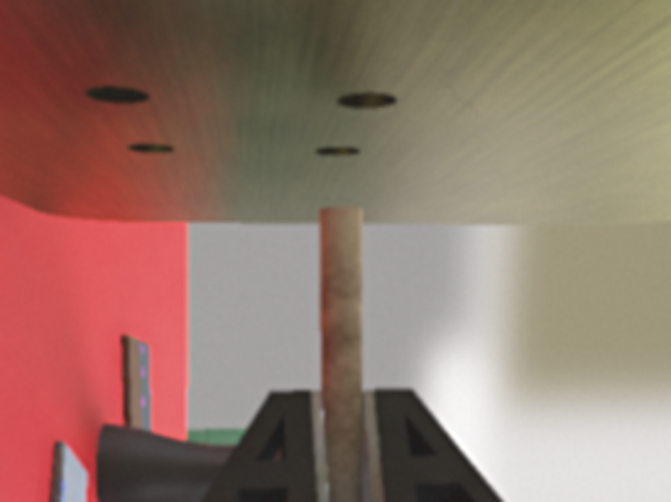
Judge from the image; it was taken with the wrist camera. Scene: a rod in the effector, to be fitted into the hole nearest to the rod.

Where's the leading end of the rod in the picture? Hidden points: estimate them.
(340, 209)
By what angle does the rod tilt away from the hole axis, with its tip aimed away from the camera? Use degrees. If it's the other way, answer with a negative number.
0
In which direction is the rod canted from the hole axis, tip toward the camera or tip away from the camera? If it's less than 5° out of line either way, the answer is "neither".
neither
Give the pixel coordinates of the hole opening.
(337, 151)
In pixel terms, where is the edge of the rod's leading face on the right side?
(362, 209)
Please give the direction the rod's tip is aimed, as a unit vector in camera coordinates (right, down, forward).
[-0.01, -0.99, -0.17]
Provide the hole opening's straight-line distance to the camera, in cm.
8.0 cm
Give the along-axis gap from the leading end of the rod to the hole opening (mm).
6
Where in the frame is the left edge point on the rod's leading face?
(319, 209)
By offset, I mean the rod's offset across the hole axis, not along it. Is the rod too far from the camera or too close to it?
Too close to the camera, by 2 mm.
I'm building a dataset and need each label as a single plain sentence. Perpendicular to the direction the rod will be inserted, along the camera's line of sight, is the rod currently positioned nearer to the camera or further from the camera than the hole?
It is positioned nearer to the camera.
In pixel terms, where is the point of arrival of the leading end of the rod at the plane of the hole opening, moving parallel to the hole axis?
(340, 146)
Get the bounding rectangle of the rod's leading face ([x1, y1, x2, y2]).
[319, 206, 362, 212]
